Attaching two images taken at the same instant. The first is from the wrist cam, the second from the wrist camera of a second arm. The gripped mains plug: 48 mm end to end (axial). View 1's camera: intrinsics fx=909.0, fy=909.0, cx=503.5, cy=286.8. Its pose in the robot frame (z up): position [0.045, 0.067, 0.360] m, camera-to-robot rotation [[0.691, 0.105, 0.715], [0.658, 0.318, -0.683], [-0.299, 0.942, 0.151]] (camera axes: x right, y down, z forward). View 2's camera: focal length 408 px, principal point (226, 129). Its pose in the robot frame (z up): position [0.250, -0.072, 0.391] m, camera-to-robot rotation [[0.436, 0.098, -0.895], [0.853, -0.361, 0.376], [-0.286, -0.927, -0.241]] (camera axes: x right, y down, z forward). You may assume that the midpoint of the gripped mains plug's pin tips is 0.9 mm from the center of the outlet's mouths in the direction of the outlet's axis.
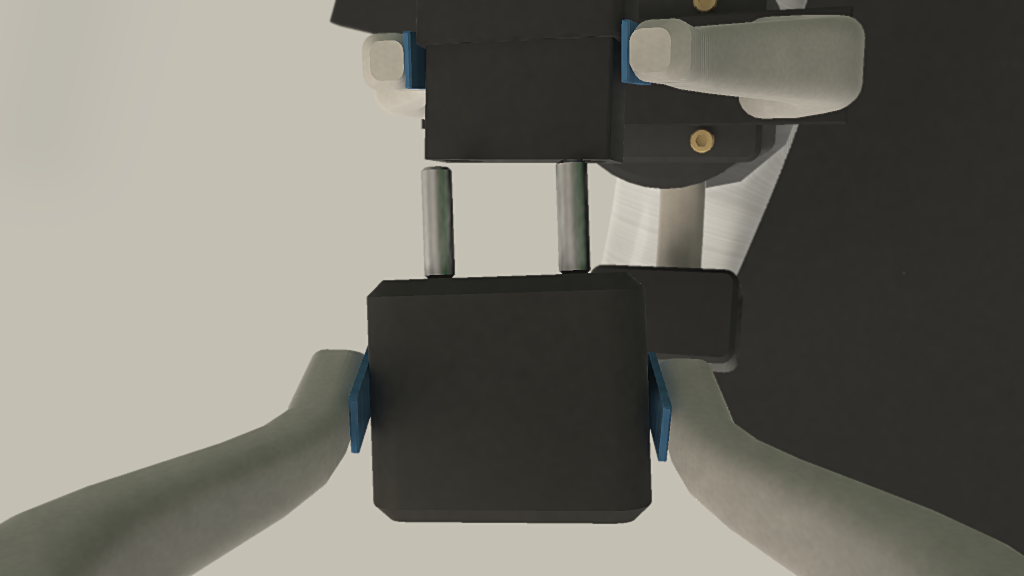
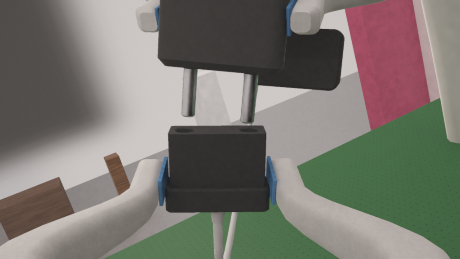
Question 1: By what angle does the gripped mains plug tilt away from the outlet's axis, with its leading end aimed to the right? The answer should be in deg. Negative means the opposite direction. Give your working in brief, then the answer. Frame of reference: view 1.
Leading end at (503, 164)
30 mm back along its center line: (510, 379)
If it were straight, that would be at (498, 377)
The difference has a component of 11.8 px to the right
At about 7.12 px/mm, that's 11.8 / 7.12 = 1.7 mm
Its rear end leans asin(1.7 / 30) = 3° that way, so its leading end points to the left
Final answer: -3
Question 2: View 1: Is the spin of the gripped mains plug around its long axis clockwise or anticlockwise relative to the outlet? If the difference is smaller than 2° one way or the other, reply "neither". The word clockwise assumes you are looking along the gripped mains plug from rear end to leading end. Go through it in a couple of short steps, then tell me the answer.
Across its leading end, its midline runs from (421, 168) to (586, 159)
Matched to the outlet, that would run from (427, 170) to (583, 157)
So it's rolled about 11° clockwise
Final answer: clockwise
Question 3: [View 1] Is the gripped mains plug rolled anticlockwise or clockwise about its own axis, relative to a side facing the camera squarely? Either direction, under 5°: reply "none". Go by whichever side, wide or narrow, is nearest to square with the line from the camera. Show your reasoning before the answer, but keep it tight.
Across its leading end, its midline runs from (421, 168) to (586, 159)
Square to the camera, that would run from (419, 166) to (586, 161)
So it's rolled about 9° anticlockwise
Final answer: anticlockwise
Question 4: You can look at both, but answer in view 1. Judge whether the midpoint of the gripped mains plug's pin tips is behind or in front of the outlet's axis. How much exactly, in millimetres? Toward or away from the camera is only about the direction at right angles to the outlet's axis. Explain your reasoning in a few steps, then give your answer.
View 1: leading end at (503, 164), outlet at (523, 161)
View 2: leading end at (217, 119), outlet at (217, 129)
Let g be the gap along the axis, d the offset away from view 1's camera, and s the offset to the right in view 1
s ≈ -2.9 mm
In view 1 it looks 0.5 mm out along the axis: 1.0 g + 0.06 d = 0.5
In view 2 it looks 0.0 mm across the axis (right is positive): -0.33 d + 0.94 s = 0.0
Solving: g = 1.0 mm, d = -8.3 mm
Final answer: 8.3 mm in front
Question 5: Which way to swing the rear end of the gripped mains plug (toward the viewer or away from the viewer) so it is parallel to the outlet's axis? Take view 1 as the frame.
away
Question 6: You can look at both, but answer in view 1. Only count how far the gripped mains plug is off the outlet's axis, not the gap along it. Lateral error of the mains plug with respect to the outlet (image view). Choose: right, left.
Left
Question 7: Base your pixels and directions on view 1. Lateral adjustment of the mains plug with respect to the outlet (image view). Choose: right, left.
Right
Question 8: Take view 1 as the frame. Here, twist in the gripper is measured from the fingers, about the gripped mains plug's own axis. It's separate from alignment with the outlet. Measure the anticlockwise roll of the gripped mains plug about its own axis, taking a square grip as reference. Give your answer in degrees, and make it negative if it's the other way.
8
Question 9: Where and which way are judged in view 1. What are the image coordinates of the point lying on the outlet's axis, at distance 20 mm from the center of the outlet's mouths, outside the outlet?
(519, 295)
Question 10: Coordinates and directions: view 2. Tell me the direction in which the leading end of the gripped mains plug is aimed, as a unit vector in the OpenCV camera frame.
[-0.08, 0.97, 0.21]
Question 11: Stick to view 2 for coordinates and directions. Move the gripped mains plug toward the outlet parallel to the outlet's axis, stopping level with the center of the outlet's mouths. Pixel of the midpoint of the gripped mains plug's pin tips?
(217, 122)
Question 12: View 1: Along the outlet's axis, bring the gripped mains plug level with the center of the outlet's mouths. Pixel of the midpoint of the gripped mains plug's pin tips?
(503, 157)
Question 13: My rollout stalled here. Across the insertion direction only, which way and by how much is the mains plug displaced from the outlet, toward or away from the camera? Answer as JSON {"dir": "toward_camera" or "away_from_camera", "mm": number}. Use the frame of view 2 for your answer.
{"dir": "away_from_camera", "mm": 8.6}
